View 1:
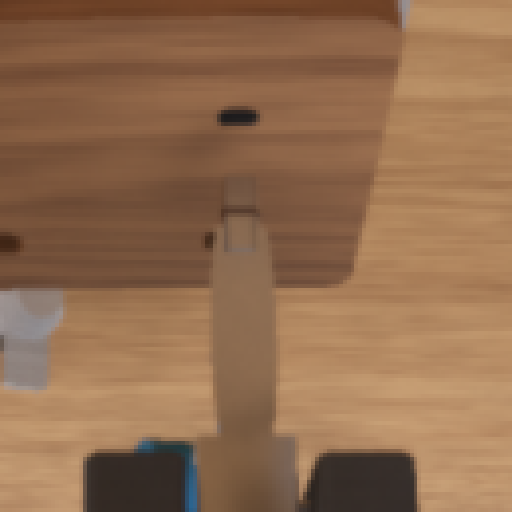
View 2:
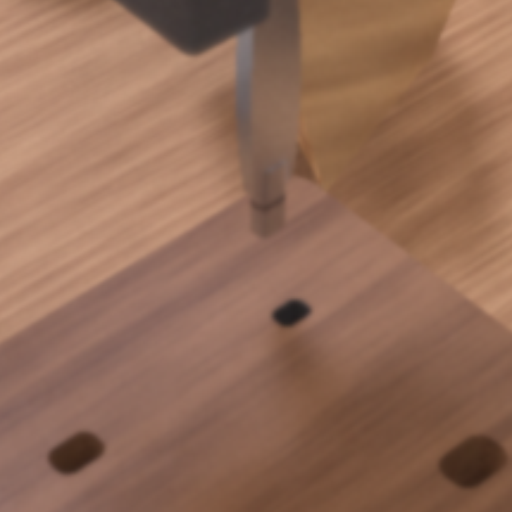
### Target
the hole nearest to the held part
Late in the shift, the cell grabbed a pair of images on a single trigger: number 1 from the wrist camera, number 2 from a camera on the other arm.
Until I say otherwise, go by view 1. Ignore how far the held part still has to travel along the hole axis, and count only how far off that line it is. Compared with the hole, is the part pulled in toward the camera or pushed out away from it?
Pulled in

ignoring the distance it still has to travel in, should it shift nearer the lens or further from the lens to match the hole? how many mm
further from the lens, 3.7 mm
